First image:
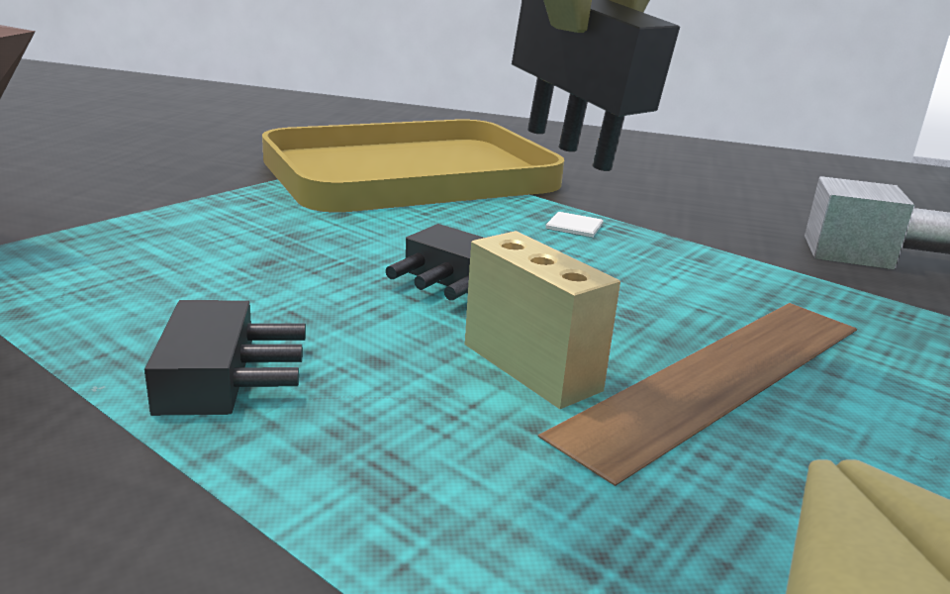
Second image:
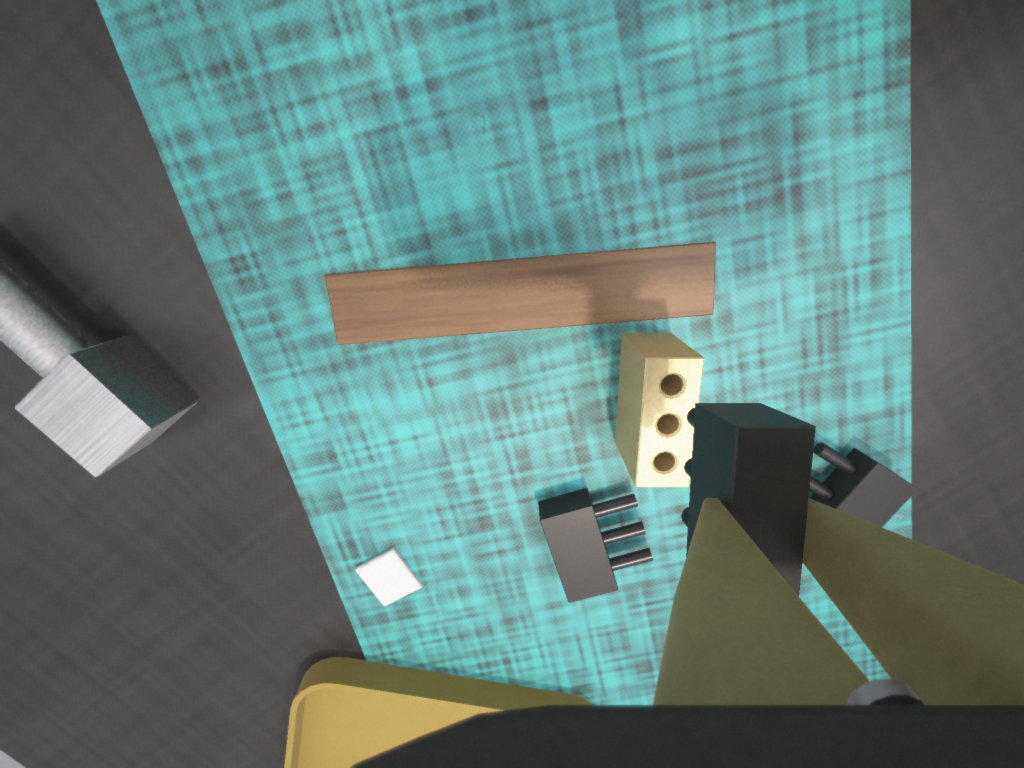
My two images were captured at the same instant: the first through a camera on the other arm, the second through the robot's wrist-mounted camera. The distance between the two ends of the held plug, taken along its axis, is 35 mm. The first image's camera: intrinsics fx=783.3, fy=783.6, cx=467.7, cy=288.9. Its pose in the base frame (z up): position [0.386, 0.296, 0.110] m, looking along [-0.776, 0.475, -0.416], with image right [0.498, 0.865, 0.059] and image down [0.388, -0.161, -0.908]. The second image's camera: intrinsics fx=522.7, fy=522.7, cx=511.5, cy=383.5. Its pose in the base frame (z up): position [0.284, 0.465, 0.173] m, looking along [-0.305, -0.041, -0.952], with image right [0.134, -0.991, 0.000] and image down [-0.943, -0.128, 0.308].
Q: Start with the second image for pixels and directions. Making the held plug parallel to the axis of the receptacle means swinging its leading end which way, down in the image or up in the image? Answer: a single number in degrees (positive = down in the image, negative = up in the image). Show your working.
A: Leading end at (693, 467)
30 mm back along its center line: (754, 522)
If it were straight, that would be at (749, 544)
The difference has a component of 21.4 px up in the image
At about 4.93 px/mm, that's 21.4 / 4.93 = 4.3 mm
Its rear end leans asin(4.3 / 30) = 8° that way, so its leading end points down in the image
Final answer: -8

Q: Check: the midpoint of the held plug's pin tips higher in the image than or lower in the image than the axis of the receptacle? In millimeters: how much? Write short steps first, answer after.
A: Leading end at (693, 467), receptacle at (668, 425)
Gap along the axis ≈ 29.9 mm
Pushed straight in, it lands at (659, 419)
Its miss has a component of 5.9 px up in the image
Scale that way ≈ 3.24 px/mm
Offset = 5.9 / 3.24 = 1.8 mm
Final answer: higher, 1.8 mm

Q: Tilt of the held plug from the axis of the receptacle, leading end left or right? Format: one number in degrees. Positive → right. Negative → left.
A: -1

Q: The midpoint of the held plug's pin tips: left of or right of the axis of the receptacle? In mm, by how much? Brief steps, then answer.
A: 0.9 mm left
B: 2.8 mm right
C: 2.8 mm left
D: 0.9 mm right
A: Leading end at (693, 467), receptacle at (668, 425)
Gap along the axis ≈ 29.9 mm
Pushed straight in, it lands at (659, 419)
Its miss has a component of 9.8 px left
Scale that way ≈ 3.47 px/mm
Offset = 9.8 / 3.47 = 2.8 mm
Final answer: C

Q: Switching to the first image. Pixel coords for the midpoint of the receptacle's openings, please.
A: (542, 259)

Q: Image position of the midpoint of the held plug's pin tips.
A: (567, 148)

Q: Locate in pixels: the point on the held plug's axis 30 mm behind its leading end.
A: (594, 24)

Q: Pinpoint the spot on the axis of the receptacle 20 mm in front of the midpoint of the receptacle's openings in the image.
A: (550, 186)

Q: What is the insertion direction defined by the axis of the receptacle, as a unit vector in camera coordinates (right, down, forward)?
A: [-0.06, 0.91, 0.42]

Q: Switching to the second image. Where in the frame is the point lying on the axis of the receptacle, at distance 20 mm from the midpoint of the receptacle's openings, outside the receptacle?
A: (691, 455)

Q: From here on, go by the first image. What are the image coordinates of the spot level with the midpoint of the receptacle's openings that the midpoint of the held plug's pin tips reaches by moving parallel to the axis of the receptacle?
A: (555, 259)

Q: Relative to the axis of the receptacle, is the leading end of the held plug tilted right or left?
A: left

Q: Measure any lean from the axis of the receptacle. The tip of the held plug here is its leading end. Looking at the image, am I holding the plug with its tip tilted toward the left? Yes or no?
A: Yes
